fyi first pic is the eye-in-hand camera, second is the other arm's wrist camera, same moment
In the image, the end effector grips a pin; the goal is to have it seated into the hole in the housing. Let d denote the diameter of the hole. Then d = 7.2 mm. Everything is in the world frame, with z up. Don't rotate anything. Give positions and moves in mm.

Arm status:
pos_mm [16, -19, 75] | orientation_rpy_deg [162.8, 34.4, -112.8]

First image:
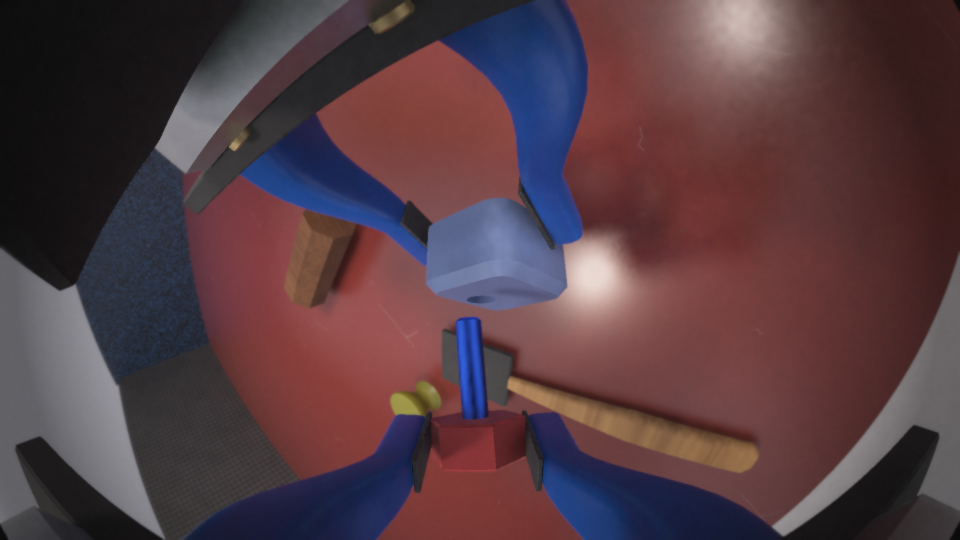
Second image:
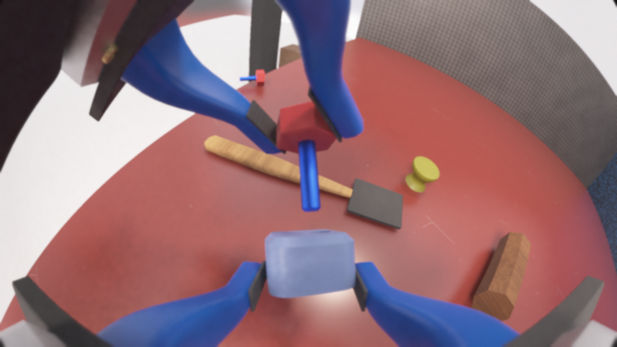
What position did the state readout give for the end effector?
[16, -19, 75]
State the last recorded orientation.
[162.8, 34.4, -112.8]
